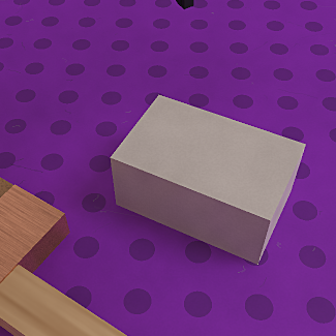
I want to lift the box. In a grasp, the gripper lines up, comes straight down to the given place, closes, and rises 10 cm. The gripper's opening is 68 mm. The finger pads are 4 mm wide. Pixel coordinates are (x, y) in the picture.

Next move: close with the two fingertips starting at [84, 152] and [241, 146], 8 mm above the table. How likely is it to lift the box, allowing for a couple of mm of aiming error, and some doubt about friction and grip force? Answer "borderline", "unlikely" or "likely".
unlikely
